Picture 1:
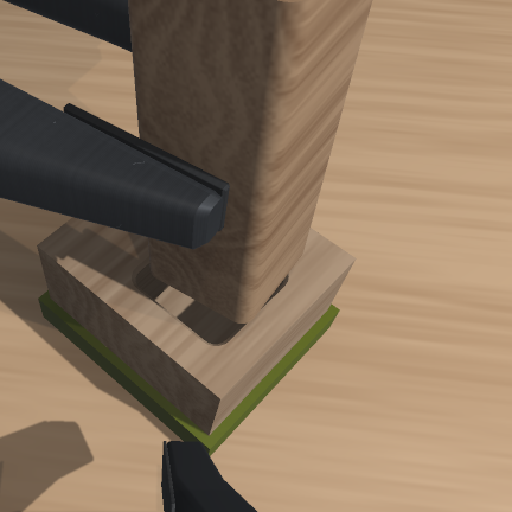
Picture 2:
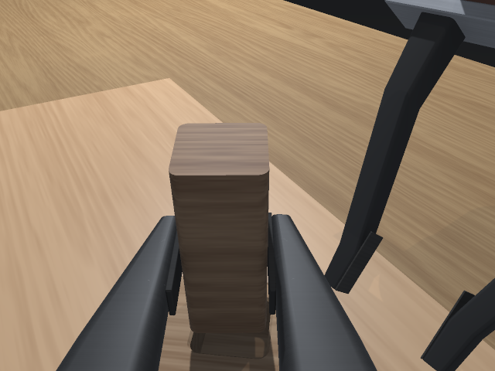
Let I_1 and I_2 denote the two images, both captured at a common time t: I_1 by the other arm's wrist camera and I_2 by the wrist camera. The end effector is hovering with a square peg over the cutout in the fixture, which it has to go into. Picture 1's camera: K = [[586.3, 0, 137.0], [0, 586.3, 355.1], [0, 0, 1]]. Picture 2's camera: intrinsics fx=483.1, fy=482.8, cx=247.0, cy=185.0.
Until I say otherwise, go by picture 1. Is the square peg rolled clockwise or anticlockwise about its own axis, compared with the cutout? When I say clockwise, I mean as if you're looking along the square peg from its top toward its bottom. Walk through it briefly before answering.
Across its bottom, its midline runs from [178, 234] to [278, 285]
Matched to the cutout, that would run from [183, 229] to [274, 290]
So it's rolled about 7° anticlockwise
Final answer: anticlockwise

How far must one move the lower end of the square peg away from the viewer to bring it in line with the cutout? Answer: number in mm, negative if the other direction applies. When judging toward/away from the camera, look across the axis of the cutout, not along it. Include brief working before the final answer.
Picture 1: bottom at [226, 259], cutout at [210, 276]
Picture 2: bottom at [229, 301], cutout at [232, 323]
Let g be the gap along the axis, d the offset away from picture 1's camera, and s the offset to the right in picture 1
s ≈ 2.9 mm
In picture 1 it looks 4.2 mm out along the axis: 0.57 g + 0.82 d - 0.02 s = 4.2
In picture 2 it looks 7.1 mm out along the axis: 0.66 g - 0.26 d + 0.71 s = 7.1
Solving: g = 7.6 mm, d = -0.1 mm
Final answer: +0.1

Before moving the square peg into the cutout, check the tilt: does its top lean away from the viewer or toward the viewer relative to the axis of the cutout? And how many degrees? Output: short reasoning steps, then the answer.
If it were straight, the square peg would be seen about 37° from end-on
It's seen about 39° from end-on
Its top leans 39 - 37 = 2° away from the viewer, so its bottom points toward the viewer
Final answer: away, 2°

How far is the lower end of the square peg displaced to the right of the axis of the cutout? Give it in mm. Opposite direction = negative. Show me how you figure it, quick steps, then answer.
Bottom at [226, 259], cutout at [210, 276]
Gap along the axis ≈ 7.6 mm
Pushed straight in, it lands at [222, 279]
Its miss has a component of 12.7 px to the right
Scale that way ≈ 4.46 px/mm
Offset = 12.7 / 4.46 = 2.8 mm
Final answer: +2.8

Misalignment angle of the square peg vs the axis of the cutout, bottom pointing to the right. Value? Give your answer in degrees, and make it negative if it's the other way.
+4

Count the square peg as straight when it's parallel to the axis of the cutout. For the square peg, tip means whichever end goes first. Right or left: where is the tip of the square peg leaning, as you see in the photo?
right
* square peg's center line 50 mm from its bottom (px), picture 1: [249, 33]
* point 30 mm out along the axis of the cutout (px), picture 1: [227, 181]
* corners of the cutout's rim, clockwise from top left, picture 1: [129, 277], [204, 212], [290, 274], [216, 347]
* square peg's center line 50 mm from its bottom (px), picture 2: [222, 187]
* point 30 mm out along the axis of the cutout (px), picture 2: [229, 257]
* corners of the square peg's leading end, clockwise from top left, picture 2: [195, 274], [264, 274], [266, 332], [189, 333]
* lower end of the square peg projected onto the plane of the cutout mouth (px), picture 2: [229, 317]

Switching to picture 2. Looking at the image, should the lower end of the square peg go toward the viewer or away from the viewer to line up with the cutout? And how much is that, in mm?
toward, 2.7 mm
